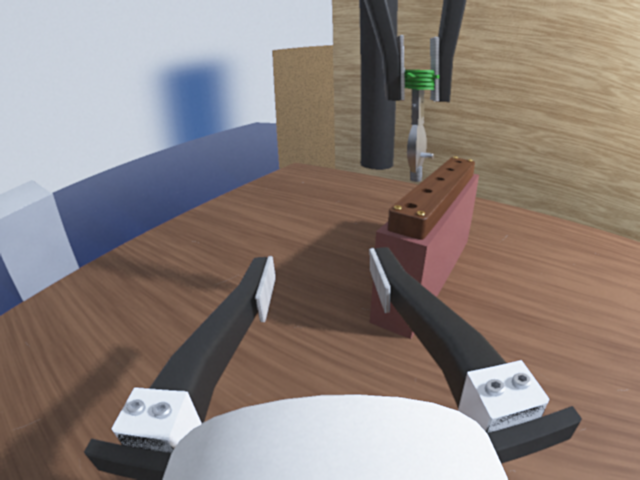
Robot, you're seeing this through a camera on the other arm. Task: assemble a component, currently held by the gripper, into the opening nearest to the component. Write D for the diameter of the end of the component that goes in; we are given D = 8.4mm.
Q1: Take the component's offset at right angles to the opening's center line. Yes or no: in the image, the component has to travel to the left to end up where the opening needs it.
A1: Yes

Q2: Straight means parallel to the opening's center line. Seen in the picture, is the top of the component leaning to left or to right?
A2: left

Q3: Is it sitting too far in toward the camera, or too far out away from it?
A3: Too far out away from it

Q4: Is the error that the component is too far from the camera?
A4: Yes
